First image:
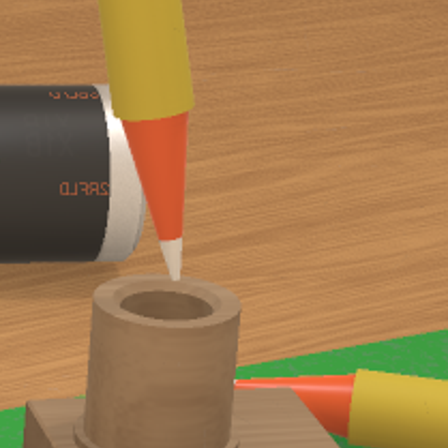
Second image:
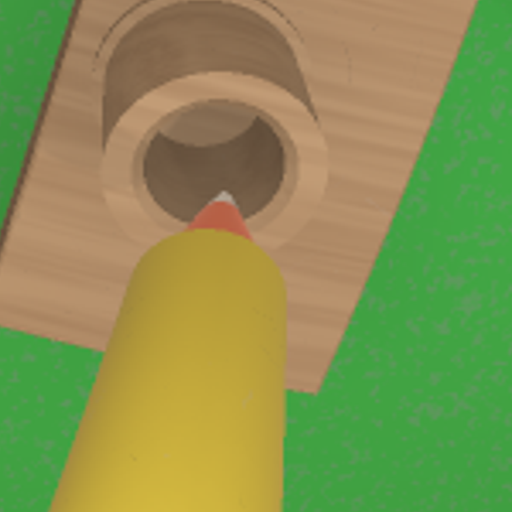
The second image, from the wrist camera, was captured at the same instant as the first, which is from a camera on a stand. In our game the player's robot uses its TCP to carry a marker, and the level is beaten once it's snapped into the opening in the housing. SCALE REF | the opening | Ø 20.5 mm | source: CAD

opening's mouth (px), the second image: [215, 172]
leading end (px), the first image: [175, 279]
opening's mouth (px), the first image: [167, 300]

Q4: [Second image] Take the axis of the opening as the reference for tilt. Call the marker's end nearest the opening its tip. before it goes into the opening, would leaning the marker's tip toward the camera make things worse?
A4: no
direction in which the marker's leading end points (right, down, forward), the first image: [0.12, 0.98, 0.14]
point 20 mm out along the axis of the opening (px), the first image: [174, 213]
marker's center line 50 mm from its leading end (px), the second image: [199, 340]
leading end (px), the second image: [224, 197]
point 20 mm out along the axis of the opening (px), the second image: [226, 240]

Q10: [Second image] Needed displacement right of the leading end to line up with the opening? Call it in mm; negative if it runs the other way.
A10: -1

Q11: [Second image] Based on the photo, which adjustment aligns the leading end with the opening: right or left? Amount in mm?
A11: left, 1 mm
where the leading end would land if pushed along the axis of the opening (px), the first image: [174, 301]

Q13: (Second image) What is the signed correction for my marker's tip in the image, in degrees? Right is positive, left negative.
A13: -6°

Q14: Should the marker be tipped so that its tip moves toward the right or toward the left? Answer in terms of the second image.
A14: Its tip should move toward the left.

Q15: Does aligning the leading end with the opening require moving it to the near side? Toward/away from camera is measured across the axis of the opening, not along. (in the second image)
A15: yes

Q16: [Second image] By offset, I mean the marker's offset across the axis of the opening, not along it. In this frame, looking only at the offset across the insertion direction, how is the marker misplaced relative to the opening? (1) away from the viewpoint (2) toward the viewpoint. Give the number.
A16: 1
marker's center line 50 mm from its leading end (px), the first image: [146, 57]
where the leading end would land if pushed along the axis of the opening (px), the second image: [221, 181]
